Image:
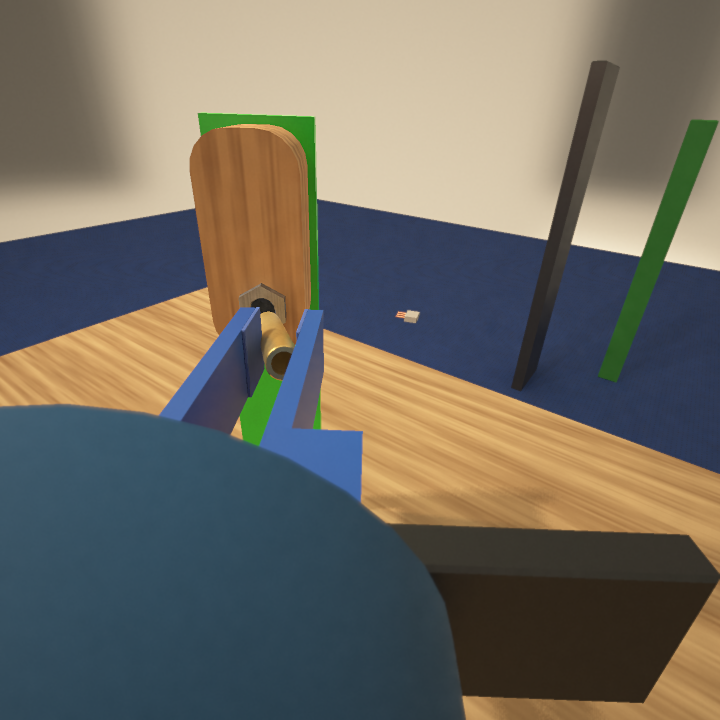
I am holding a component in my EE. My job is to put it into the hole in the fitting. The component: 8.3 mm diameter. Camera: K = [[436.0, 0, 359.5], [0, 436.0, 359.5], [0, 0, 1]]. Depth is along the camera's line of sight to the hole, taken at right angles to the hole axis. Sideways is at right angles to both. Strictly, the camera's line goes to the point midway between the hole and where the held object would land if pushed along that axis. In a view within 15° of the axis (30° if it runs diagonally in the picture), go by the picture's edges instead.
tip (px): (268, 324)
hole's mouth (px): (262, 310)
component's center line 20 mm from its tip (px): (273, 336)
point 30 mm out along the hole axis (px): (243, 352)
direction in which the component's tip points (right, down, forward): [-0.27, -0.26, 0.93]
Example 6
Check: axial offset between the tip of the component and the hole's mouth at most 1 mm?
no
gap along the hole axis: 10.1 mm
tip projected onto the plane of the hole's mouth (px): (273, 311)
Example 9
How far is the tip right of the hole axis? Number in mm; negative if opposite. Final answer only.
3.5
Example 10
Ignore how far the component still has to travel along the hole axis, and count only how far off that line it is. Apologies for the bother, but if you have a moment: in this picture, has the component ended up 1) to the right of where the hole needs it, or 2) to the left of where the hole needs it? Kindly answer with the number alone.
1
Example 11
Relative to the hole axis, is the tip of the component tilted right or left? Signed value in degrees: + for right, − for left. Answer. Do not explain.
-7
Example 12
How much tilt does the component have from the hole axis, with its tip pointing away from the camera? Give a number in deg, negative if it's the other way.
20
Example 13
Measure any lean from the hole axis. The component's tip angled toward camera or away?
away
